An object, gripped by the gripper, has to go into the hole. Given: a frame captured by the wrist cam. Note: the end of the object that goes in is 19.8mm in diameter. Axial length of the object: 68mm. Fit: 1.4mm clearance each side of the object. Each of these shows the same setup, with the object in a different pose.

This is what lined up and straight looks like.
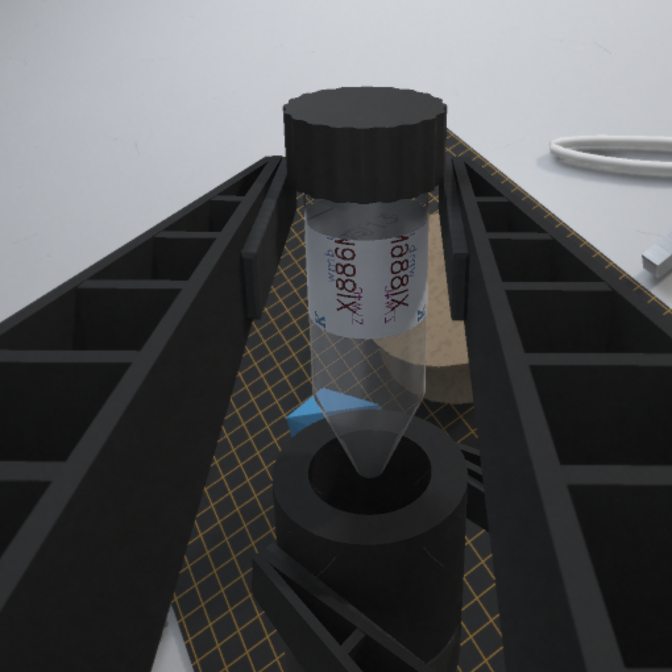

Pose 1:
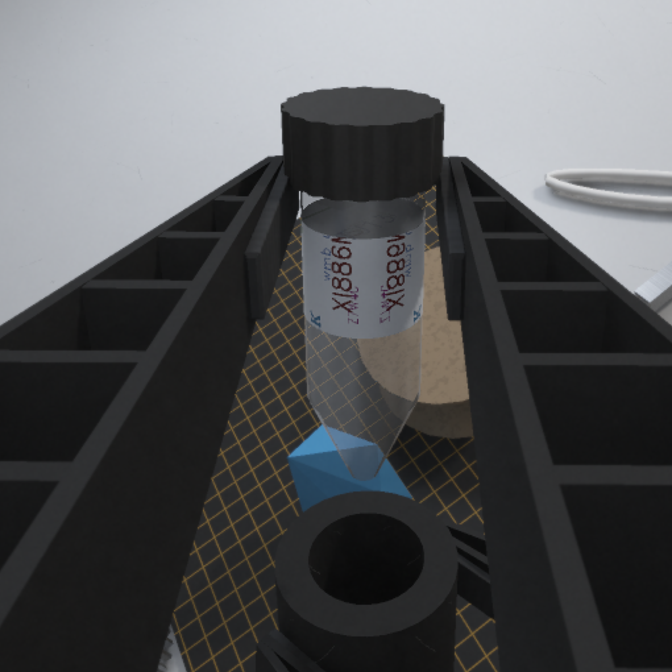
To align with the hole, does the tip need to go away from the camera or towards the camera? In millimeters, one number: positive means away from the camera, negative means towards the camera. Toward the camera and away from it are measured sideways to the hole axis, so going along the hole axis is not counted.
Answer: 2.0
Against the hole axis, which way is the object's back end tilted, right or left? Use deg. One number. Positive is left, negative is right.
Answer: -1
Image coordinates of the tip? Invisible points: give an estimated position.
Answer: (364, 471)
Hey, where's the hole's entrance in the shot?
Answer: (366, 555)
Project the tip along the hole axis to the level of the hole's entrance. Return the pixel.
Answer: (365, 564)

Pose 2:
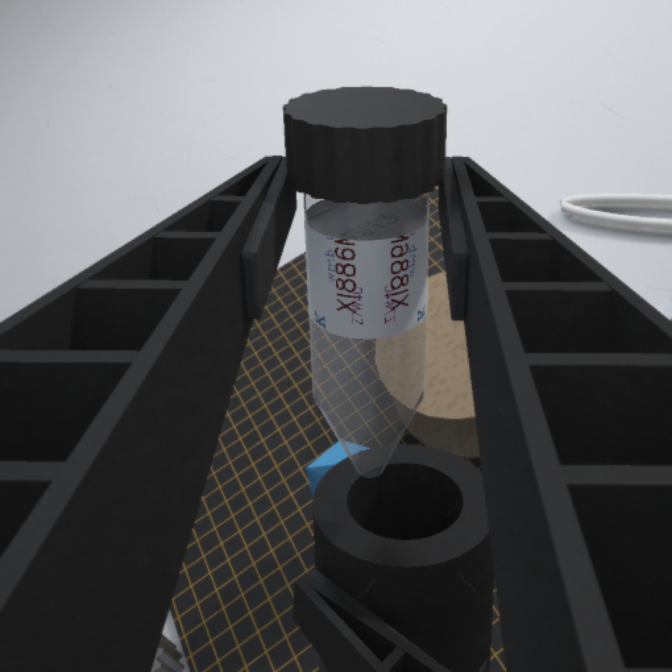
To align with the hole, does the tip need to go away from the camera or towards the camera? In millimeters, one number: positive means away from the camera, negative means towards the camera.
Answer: 5.2
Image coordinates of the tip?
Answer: (370, 468)
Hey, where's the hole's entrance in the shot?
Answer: (404, 498)
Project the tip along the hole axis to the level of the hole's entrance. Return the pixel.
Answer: (370, 517)

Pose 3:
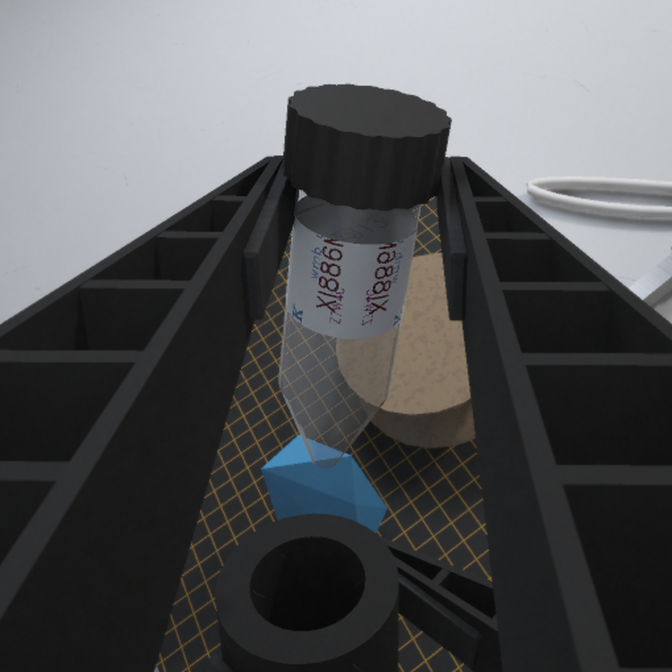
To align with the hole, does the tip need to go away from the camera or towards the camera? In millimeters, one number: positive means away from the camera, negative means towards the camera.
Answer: -1.8
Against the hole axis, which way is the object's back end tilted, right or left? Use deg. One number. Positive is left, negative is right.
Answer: -8
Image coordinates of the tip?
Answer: (324, 458)
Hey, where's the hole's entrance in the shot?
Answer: (307, 580)
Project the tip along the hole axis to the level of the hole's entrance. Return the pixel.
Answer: (329, 571)

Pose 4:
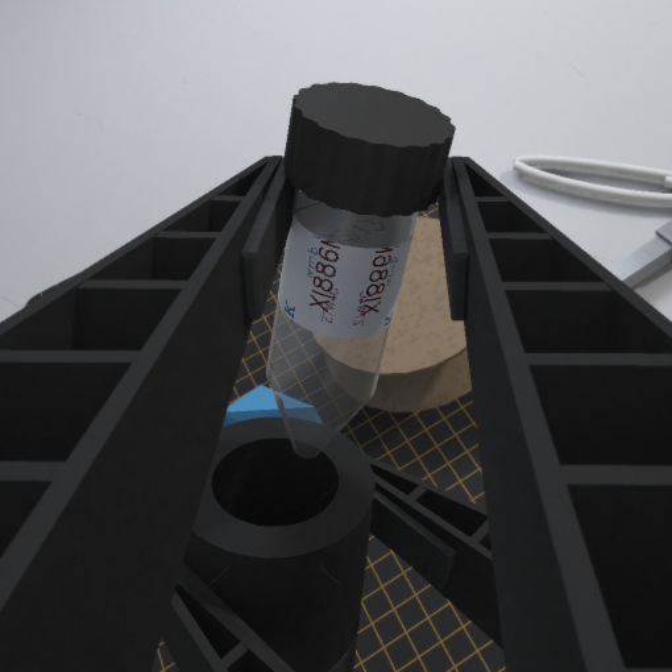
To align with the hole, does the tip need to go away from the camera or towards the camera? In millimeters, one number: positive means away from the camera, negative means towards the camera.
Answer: -6.8
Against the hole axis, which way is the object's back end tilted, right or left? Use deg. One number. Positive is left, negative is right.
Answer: -5
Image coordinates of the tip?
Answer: (306, 448)
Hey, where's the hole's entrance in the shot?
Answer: (276, 479)
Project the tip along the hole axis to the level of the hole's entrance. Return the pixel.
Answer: (306, 454)
